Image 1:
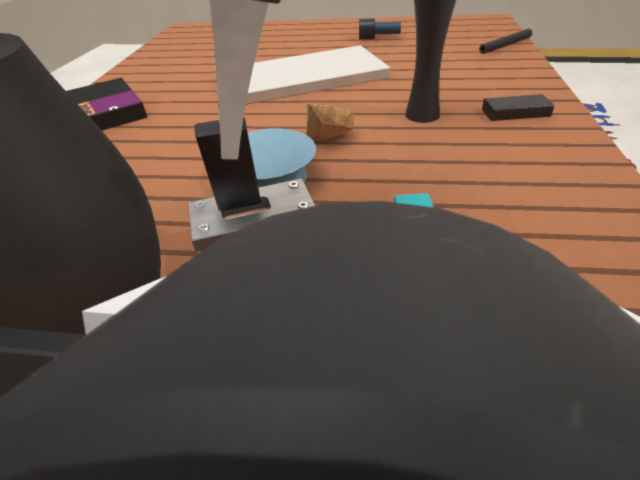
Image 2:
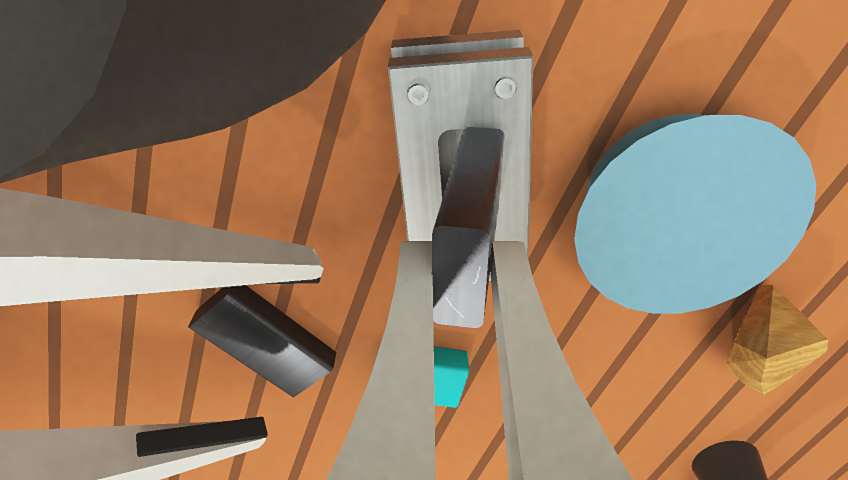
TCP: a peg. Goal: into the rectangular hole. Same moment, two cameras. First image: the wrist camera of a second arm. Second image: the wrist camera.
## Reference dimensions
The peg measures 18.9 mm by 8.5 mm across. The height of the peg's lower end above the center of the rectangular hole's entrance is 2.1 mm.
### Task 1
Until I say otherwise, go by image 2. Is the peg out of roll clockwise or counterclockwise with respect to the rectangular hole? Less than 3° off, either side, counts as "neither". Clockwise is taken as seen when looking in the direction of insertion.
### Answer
Clockwise
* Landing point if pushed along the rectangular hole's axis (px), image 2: [480, 165]

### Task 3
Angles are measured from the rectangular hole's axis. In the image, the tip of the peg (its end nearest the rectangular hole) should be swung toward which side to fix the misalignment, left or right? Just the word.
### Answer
left

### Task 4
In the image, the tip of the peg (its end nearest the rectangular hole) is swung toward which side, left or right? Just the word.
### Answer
right
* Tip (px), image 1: [239, 200]

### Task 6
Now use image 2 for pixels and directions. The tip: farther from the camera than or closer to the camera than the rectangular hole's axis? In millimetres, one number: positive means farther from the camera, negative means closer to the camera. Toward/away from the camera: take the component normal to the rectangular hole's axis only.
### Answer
-1.7

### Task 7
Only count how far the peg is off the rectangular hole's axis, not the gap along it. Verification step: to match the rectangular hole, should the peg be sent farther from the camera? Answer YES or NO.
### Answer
YES

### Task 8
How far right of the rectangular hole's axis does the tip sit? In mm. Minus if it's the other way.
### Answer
3.3

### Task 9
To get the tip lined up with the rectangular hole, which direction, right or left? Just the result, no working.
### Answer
Left
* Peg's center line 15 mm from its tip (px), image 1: [232, 175]
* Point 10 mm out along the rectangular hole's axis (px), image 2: [469, 198]
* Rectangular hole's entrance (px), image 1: [245, 207]
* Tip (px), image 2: [481, 170]
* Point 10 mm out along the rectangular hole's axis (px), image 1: [241, 188]

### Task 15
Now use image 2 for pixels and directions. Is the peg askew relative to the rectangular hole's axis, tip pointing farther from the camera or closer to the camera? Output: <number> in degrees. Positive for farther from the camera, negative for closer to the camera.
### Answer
2
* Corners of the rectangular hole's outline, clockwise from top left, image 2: [437, 130], [491, 126], [493, 216], [443, 219]

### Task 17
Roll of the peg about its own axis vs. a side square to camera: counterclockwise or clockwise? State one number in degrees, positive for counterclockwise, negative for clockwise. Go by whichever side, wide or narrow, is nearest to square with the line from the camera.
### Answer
7
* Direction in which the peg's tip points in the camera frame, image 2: [0.17, -0.53, 0.83]
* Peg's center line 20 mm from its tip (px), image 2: [471, 218]
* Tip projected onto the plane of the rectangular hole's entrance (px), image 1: [240, 204]
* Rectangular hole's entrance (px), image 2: [466, 175]

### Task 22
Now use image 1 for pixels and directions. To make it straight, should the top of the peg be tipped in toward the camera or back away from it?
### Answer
It should be tipped 10 degrees back away from the camera.

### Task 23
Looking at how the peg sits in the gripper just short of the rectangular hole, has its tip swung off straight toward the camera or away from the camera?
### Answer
Its tip has swung 10° away from the camera.
